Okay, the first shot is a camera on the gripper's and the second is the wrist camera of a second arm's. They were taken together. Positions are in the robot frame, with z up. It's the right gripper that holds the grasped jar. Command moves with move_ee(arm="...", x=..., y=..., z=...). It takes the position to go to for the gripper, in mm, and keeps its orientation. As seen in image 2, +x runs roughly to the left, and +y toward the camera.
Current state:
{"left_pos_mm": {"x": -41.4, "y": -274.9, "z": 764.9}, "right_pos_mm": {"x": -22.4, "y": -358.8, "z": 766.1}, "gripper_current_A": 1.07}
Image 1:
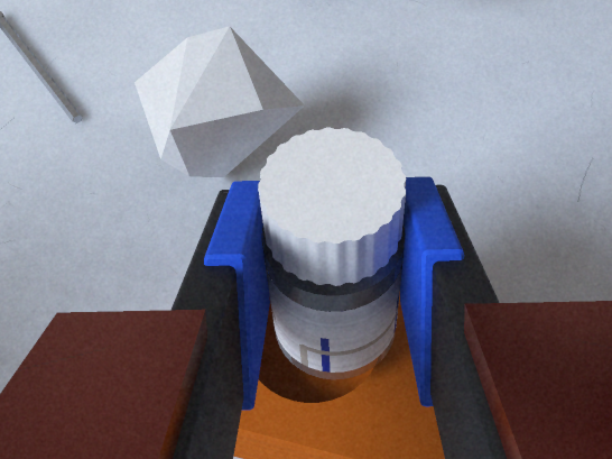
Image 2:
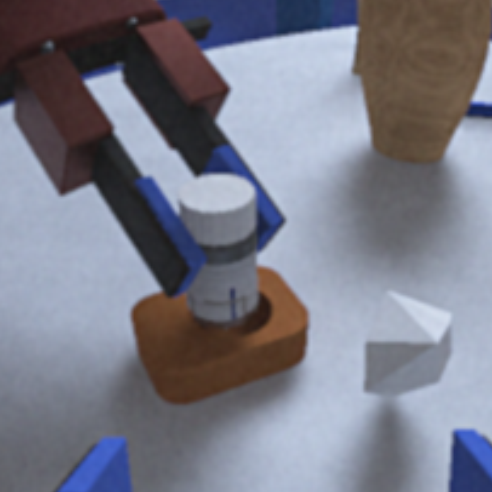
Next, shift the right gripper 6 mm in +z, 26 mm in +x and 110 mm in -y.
move_ee(arm="right", x=3.6, y=-468.8, z=772.1)
